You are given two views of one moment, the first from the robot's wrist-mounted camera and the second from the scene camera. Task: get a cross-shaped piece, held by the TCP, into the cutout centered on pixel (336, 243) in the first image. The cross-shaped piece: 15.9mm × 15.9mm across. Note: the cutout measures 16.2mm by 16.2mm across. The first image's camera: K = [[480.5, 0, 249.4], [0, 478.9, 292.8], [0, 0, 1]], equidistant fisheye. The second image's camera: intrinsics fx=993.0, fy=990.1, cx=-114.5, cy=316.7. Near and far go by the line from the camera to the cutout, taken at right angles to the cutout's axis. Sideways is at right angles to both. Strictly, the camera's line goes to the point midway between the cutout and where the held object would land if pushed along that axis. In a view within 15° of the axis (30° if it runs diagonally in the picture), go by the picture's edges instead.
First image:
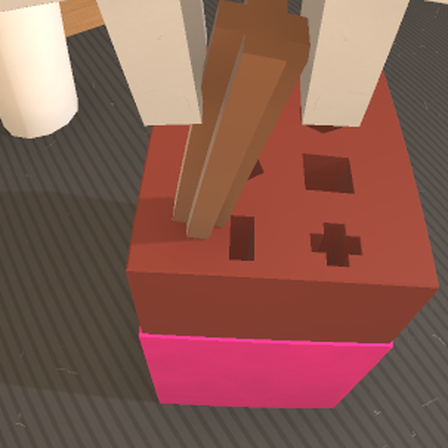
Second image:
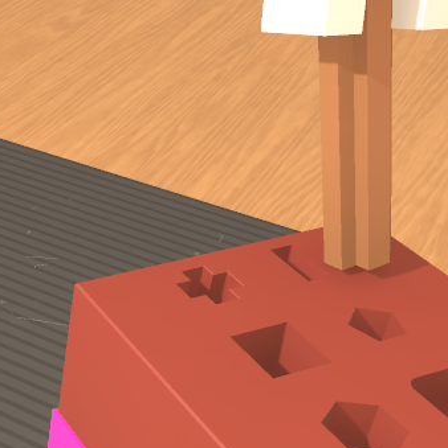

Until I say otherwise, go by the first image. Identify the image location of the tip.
(199, 213)
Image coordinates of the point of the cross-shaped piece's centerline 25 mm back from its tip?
(211, 176)
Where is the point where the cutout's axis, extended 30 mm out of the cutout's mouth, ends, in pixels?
(363, 180)
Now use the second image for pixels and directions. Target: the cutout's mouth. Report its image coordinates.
(209, 284)
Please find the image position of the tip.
(357, 257)
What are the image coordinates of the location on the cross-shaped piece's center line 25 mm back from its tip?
(356, 171)
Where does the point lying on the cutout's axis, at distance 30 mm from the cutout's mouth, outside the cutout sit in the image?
(232, 186)
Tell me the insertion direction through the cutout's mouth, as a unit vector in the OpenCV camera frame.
[0.01, 0.80, 0.61]
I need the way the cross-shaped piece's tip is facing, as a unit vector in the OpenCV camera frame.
[0.22, 0.87, 0.44]
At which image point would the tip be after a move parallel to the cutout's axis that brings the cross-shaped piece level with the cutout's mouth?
(354, 264)
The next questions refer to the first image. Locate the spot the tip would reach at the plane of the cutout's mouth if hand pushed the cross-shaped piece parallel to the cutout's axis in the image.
(199, 218)
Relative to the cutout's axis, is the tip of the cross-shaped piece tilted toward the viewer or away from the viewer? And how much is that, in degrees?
12 deg away
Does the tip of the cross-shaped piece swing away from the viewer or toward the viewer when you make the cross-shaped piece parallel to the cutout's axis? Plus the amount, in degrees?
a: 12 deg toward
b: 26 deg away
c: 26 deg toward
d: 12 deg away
a
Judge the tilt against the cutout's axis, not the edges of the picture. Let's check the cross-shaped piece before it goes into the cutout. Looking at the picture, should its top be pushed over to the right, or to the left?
Left
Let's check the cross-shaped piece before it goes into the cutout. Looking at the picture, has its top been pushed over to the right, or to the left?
Right
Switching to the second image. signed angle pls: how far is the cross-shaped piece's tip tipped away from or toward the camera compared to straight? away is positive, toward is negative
-4°
